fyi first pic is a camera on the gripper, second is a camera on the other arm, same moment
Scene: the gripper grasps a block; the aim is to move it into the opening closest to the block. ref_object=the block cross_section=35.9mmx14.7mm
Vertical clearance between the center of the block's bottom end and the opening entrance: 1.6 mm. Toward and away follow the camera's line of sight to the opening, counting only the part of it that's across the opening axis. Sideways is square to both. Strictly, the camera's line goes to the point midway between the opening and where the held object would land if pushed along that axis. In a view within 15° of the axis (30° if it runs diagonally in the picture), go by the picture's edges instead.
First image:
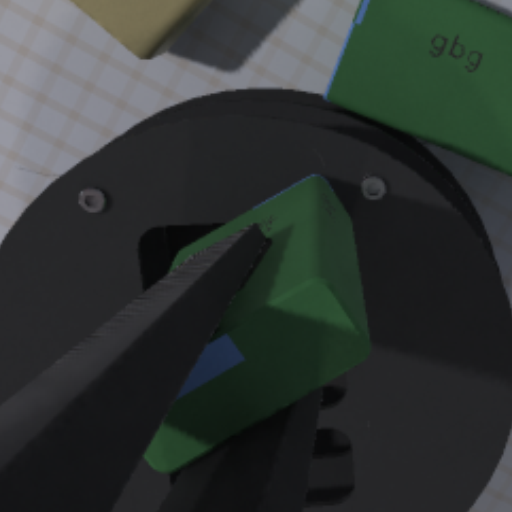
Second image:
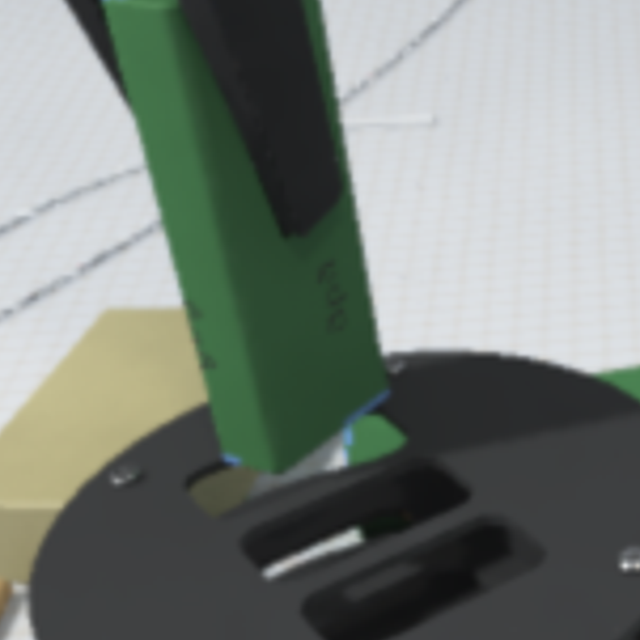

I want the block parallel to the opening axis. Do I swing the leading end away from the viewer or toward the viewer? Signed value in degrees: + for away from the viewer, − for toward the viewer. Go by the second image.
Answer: 2.2

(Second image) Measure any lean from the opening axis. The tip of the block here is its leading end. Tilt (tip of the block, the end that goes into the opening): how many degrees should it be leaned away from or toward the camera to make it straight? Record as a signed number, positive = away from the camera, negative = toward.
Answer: 2.2°

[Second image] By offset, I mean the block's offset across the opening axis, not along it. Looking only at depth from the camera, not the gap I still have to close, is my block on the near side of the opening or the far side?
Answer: It's on the far side.

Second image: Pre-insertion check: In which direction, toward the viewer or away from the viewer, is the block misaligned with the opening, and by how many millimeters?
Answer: Away from the viewer, 8 mm

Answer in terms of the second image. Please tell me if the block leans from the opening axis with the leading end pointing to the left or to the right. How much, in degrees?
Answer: 4.0° left

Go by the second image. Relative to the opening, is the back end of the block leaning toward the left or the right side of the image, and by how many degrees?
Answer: Toward the right side, 4.0 degrees

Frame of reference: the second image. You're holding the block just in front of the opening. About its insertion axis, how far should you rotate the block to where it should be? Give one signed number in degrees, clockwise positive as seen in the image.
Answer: +27.3°
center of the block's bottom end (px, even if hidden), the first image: (265, 240)
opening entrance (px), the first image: (240, 267)
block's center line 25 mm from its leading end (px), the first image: (259, 273)
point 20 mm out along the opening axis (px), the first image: (225, 297)
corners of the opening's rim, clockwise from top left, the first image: (134, 227), (333, 217), (340, 305), (146, 316)
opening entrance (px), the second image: (297, 459)
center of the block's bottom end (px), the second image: (309, 427)
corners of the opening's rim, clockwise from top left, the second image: (175, 478), (369, 398), (417, 439), (218, 525)
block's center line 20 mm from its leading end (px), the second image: (288, 327)
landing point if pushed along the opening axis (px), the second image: (311, 434)
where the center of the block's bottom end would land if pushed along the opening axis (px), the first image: (266, 238)

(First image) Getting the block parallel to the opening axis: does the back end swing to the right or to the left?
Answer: left

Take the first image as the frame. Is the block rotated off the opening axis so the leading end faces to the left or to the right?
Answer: left
